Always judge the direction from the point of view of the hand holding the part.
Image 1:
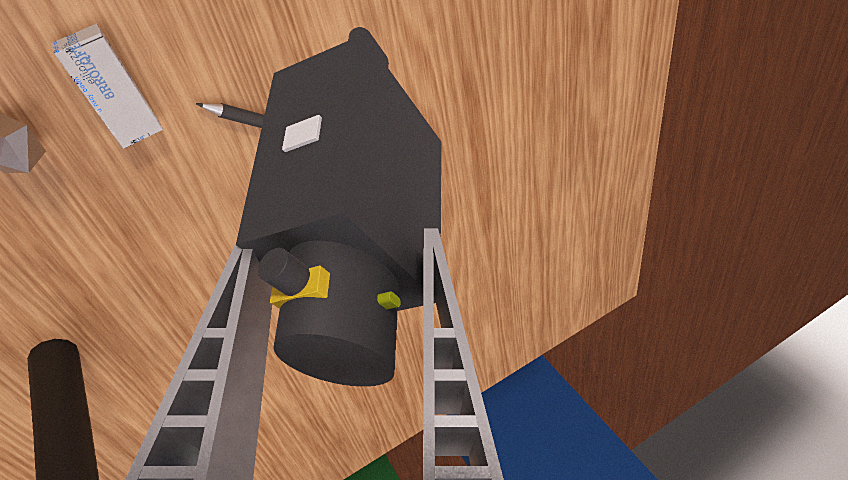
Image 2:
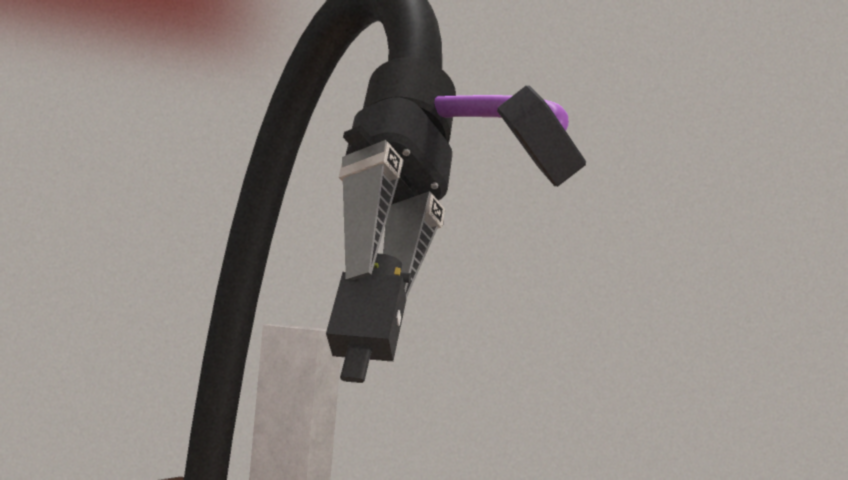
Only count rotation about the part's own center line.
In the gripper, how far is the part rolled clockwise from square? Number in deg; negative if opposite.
-27

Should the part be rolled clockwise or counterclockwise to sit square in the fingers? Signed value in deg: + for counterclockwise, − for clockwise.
-27
